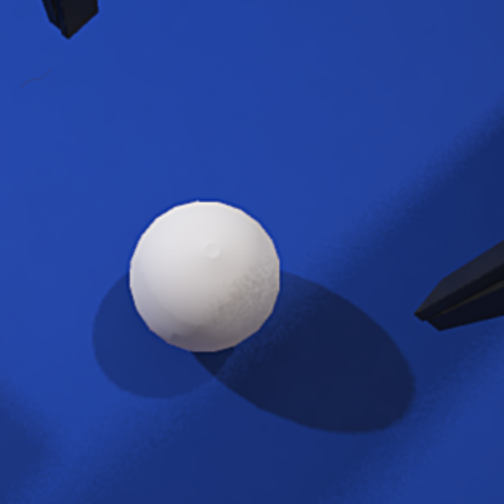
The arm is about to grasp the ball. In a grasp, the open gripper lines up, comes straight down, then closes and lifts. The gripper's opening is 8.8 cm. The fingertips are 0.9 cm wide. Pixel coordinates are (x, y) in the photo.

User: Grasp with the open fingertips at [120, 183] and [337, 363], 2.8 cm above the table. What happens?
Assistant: It's held firmly, and lifts cleanly.
